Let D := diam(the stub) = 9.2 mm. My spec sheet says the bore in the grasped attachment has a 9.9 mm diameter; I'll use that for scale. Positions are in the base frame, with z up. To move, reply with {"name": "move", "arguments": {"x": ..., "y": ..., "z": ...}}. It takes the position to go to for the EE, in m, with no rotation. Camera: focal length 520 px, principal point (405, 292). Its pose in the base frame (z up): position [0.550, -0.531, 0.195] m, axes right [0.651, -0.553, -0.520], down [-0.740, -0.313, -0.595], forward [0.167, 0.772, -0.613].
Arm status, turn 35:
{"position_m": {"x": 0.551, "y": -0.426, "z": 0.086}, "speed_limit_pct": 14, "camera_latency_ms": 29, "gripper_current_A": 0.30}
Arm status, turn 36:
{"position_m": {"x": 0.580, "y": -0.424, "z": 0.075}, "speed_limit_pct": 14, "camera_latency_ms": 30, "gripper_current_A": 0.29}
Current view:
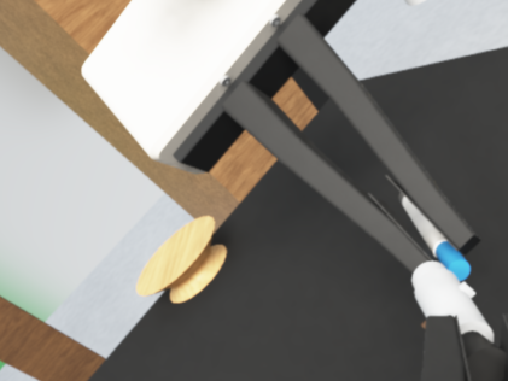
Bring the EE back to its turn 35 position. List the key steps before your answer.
Now at {"x": 0.580, "y": -0.424, "z": 0.075}
Move by {"x": -0.029, "y": -0.002, "z": 0.011}
x: 0.580 - 0.029 = 0.551
y: -0.424 - 0.002 = -0.426
z: 0.075 + 0.011 = 0.086
Answer: {"name": "move", "arguments": {"x": 0.551, "y": -0.426, "z": 0.086}}
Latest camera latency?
30 ms
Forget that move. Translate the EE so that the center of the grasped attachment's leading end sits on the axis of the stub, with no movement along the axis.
{"name": "move", "arguments": {"x": 0.590, "y": -0.429, "z": 0.069}}
